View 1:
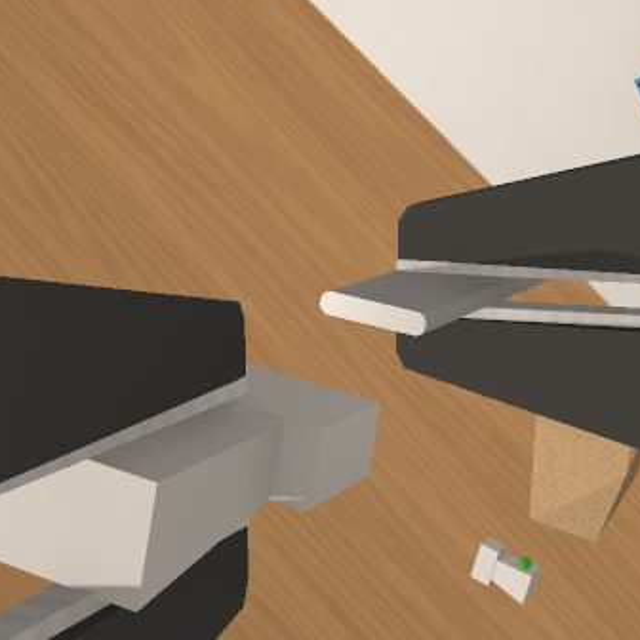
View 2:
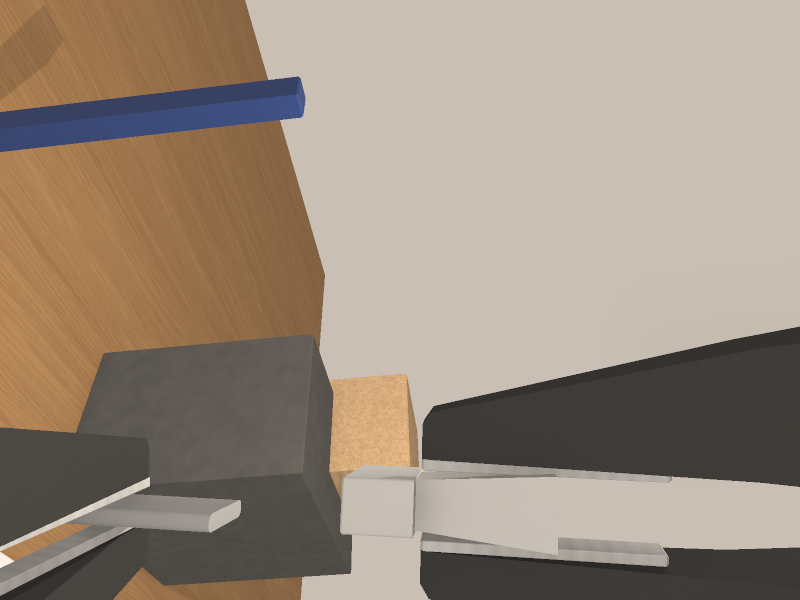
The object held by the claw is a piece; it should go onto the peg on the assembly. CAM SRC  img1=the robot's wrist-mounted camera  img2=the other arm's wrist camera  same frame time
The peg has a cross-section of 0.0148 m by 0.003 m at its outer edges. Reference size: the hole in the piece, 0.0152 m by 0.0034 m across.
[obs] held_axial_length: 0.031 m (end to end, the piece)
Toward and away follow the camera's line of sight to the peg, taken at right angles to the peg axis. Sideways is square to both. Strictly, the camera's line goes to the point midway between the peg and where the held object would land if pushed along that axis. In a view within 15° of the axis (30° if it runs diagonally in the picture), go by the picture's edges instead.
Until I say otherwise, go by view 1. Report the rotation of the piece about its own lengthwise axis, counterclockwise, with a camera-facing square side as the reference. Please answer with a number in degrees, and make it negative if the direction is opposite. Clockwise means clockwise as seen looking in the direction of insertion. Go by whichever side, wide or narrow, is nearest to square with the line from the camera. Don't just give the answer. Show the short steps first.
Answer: Across its leading end, its midline runs from (287, 451) to (300, 377)
Square to the camera, that would run from (307, 450) to (279, 378)
So it's rolled about 36° clockwise
Final answer: -36
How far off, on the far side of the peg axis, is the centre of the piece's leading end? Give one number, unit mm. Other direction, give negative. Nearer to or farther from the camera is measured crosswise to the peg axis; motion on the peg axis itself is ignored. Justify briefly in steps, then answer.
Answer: View 1: leading end at (293, 414), peg at (372, 313)
View 2: leading end at (352, 496), peg at (225, 515)
Let g be the gap along the axis, d the offset away from view 1's camera, and s the offset downward in view 1
s ≈ 7.3 mm
In view 1 it looks 10.7 mm out along the axis: 0.54 g + 0.84 d - 0.03 s = 10.7
In view 2 it looks 19.2 mm out along the axis: 0.94 g + 0.25 d - 0.24 s = 19.2
Solving: g = 22.7 mm, d = -1.6 mm
Final answer: -1.6
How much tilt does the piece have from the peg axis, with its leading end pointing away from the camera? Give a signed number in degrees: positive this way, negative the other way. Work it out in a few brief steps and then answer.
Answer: If it were straight, the piece would be seen about 37° from end-on
It's seen about 38° from end-on
Its back end leans 38 - 37 = 1° farther from the camera, so its leading end points closer to the camera
Final answer: -1
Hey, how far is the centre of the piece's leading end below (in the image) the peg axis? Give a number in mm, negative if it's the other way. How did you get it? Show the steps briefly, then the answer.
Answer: Leading end at (293, 414), peg at (372, 313)
Gap along the axis ≈ 22.8 mm
Pushed straight on, it lands at (403, 364)
Its miss has a component of 59.1 px down in the image
Scale that way ≈ 8.11 px/mm
Offset = 59.1 / 8.11 = 7.3 mm
Final answer: 7.3
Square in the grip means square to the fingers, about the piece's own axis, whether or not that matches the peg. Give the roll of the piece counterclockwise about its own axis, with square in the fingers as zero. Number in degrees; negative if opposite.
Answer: -12
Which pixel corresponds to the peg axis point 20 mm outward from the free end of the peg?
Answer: (273, 349)
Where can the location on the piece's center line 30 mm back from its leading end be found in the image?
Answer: (73, 512)
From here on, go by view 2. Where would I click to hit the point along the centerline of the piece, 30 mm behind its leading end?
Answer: (542, 506)
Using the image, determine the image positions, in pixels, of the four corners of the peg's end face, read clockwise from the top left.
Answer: (209, 514), (241, 498), (240, 515), (208, 534)
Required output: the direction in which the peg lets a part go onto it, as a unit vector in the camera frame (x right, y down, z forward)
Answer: [-0.99, -0.02, 0.12]
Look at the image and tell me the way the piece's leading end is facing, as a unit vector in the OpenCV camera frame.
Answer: [-0.99, -0.02, 0.10]
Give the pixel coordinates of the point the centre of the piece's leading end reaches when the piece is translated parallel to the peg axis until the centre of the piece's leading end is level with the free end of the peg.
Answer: (216, 488)
